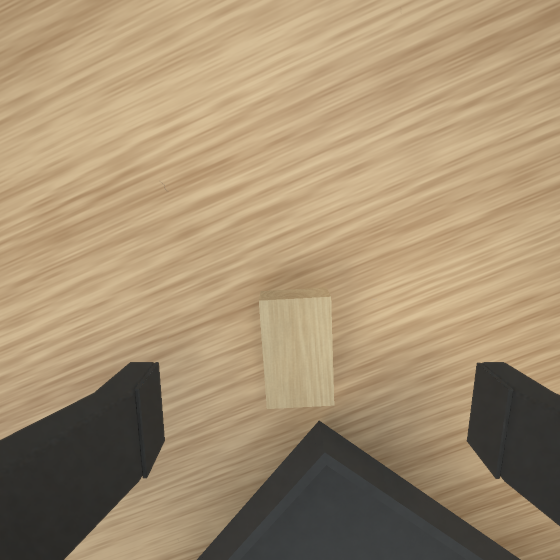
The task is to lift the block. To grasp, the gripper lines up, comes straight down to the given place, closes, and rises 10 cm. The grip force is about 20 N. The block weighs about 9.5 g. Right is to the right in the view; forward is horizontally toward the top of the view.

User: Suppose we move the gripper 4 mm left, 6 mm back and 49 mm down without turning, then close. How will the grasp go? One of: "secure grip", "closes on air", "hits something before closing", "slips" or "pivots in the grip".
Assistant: secure grip

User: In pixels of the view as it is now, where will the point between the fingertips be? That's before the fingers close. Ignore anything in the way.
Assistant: (294, 349)

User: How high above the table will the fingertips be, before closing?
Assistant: 3 mm

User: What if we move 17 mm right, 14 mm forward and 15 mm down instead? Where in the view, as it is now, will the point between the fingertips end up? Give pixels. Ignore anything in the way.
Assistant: (368, 334)

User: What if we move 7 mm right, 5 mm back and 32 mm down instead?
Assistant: (327, 367)

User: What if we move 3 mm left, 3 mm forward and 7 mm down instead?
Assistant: (304, 381)

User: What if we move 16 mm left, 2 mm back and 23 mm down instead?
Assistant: (263, 371)

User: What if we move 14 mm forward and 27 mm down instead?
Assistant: (309, 321)

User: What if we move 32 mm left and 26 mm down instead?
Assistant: (216, 360)

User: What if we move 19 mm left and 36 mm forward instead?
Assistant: (243, 272)
